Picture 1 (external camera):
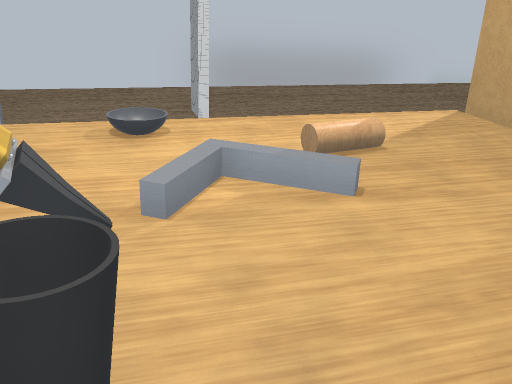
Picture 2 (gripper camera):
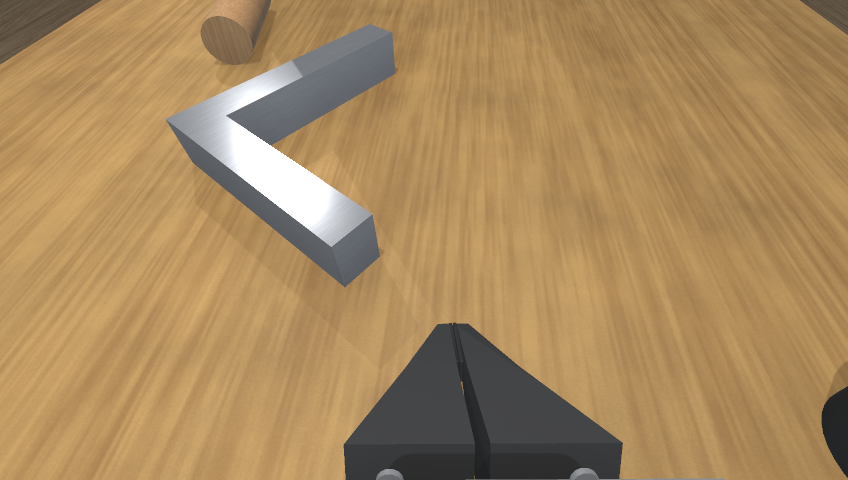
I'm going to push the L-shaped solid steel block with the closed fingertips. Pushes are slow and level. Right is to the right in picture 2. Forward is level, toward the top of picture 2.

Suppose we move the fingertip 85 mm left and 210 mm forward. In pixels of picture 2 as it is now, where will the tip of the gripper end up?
(326, 71)

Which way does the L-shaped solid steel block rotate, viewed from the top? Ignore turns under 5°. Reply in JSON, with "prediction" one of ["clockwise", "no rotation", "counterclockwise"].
{"prediction": "counterclockwise"}
